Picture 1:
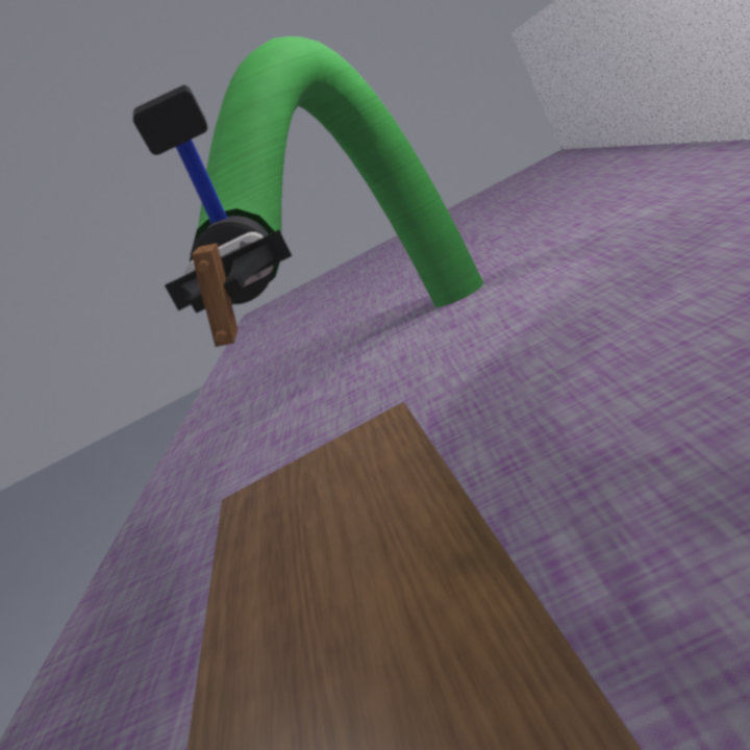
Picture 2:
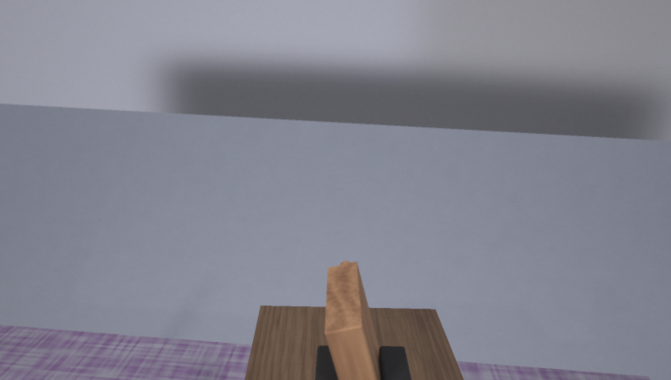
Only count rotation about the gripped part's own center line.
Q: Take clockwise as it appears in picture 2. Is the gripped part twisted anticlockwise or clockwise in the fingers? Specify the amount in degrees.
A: 14 deg anticlockwise
